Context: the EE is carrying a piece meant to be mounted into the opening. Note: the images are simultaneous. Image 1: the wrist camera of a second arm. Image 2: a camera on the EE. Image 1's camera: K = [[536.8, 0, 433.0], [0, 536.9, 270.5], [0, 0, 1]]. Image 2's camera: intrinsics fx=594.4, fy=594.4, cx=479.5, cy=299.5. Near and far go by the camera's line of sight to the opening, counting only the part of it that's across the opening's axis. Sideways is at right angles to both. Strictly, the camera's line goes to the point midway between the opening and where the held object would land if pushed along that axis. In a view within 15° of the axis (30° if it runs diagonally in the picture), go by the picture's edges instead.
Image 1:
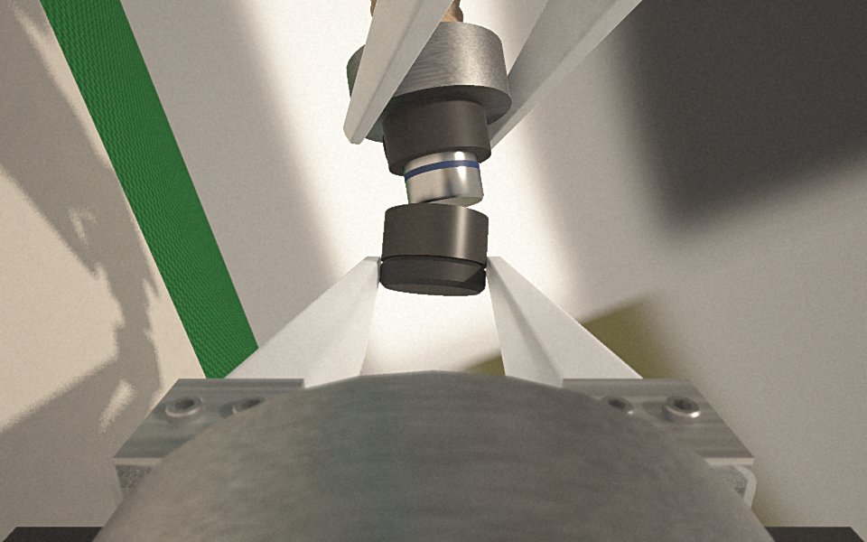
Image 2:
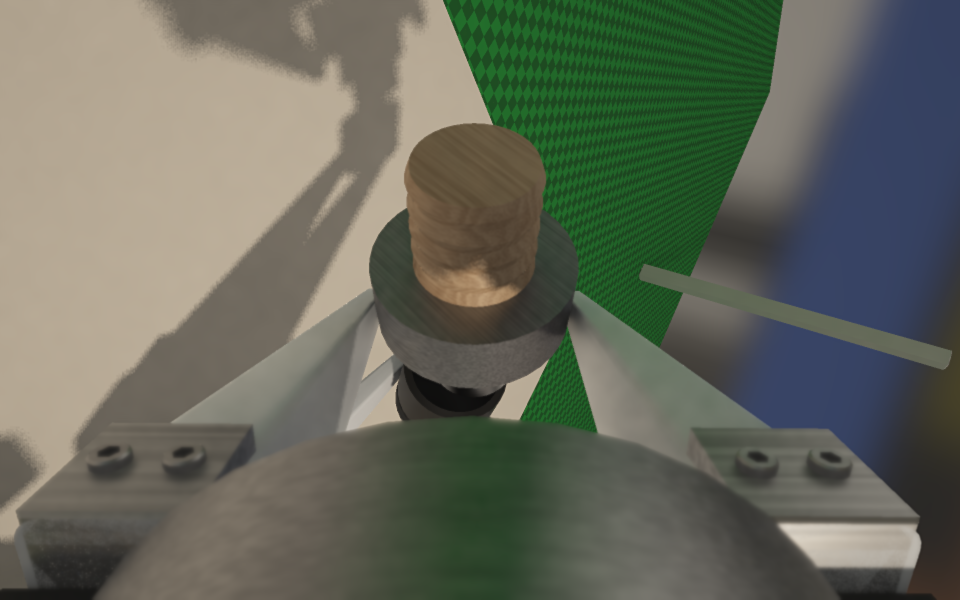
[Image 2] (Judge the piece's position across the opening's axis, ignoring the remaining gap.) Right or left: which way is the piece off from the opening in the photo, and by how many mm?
Right, 3.9 mm
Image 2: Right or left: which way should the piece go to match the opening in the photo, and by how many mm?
Left, 3.9 mm
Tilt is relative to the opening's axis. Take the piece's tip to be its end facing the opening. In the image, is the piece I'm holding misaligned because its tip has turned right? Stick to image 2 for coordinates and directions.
Yes
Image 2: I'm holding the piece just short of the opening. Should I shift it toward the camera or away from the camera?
I should shift it toward the camera.
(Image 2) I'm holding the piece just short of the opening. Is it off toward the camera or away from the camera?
It's off away from the camera.
